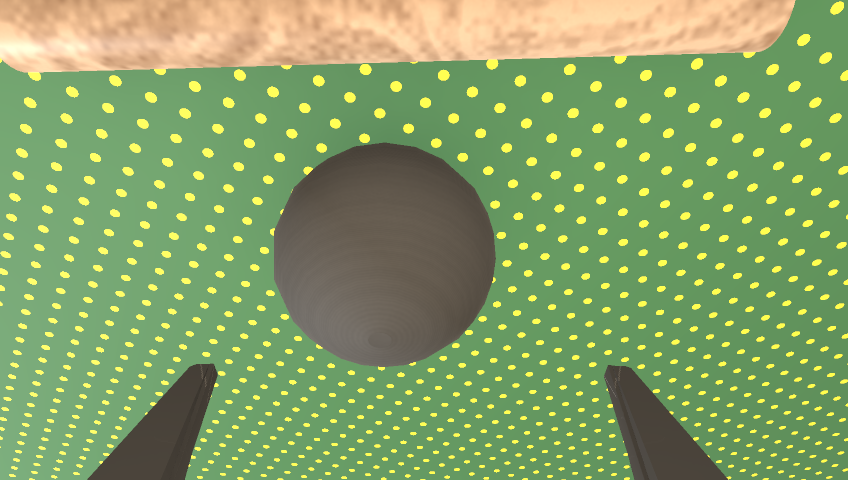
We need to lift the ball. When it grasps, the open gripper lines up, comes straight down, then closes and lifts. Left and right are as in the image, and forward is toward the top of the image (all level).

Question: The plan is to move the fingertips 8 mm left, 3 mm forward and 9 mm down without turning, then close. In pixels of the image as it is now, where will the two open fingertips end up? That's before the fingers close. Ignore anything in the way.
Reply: [190, 330] and [566, 331]

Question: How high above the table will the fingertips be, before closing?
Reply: 54 mm

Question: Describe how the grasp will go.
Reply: It slips out of the fingers as they lift.
